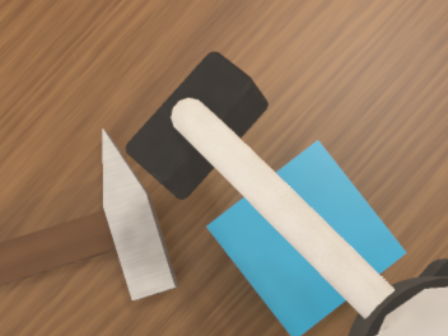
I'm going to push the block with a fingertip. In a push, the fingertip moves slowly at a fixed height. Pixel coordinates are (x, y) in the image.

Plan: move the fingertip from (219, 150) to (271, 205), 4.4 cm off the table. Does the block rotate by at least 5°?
No
